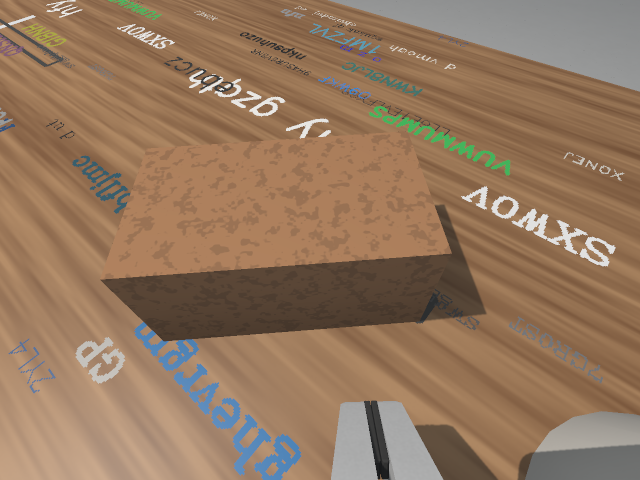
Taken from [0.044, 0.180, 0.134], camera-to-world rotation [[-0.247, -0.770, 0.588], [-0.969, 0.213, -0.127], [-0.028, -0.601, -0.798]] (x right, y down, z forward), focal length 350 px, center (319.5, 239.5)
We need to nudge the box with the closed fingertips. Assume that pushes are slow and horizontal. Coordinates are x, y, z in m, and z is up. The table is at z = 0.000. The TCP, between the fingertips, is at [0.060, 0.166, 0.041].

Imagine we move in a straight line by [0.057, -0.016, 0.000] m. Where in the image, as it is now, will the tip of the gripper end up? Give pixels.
[358, 222]

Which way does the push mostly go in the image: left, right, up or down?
up

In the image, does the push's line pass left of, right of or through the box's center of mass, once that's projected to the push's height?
Right of it

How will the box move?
It slides, and turns counterclockwise by about 15° (seen from above).
